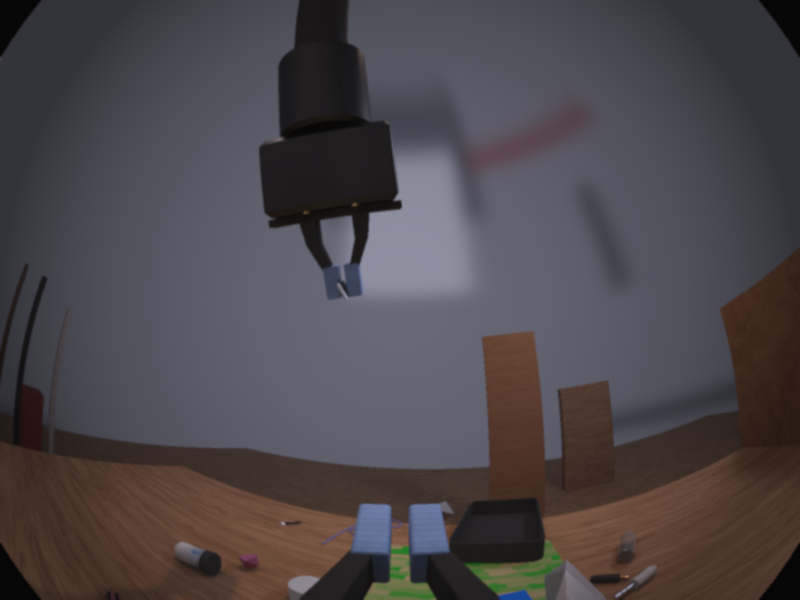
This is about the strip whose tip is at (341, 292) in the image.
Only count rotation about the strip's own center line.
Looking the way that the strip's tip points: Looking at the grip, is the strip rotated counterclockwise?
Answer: No
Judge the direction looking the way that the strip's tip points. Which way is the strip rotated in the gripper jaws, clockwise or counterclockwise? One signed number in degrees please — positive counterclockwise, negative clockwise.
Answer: -23
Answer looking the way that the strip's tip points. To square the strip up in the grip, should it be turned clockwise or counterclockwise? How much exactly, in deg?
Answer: Counterclockwise, 23°
